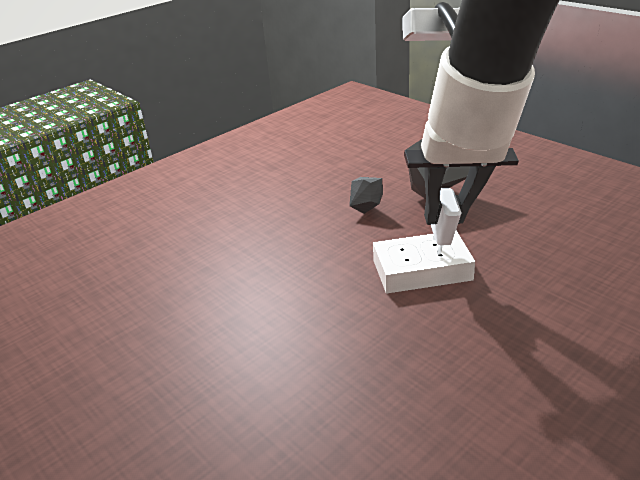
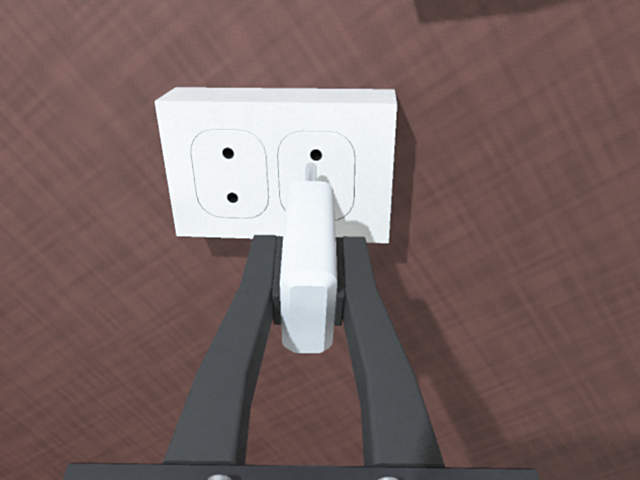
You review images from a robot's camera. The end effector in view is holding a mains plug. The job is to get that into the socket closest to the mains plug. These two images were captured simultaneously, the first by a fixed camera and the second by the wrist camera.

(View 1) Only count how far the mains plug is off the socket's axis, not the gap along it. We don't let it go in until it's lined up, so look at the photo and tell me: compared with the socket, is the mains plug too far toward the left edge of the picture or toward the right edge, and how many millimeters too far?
Toward the left edge, 1 mm

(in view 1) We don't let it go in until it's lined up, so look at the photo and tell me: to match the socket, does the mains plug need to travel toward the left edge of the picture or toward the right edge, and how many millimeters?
Toward the right edge, 1 mm

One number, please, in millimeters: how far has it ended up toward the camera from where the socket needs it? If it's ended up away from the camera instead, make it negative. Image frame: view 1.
+2 mm

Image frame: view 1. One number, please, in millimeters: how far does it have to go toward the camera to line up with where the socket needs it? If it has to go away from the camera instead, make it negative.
-2 mm

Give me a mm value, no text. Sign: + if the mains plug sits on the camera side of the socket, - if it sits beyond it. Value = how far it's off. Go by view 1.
2

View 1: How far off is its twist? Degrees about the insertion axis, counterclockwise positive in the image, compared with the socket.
-3

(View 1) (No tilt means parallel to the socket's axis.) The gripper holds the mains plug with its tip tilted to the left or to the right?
The tip is tilted to the left.

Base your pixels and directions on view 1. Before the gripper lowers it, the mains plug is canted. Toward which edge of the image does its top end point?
Right

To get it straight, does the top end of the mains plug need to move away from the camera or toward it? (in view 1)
Away
